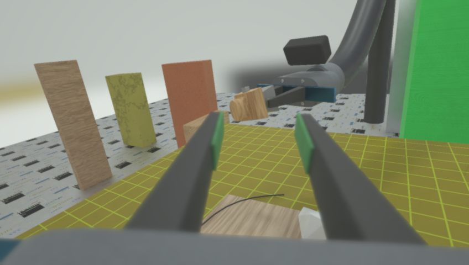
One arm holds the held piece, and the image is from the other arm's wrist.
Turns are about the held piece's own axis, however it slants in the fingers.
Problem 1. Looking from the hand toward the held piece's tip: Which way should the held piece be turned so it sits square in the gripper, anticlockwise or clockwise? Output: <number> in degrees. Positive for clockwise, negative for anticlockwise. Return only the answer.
-13
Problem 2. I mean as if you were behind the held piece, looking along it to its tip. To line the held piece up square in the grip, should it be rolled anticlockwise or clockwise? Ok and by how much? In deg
Anticlockwise, 13°
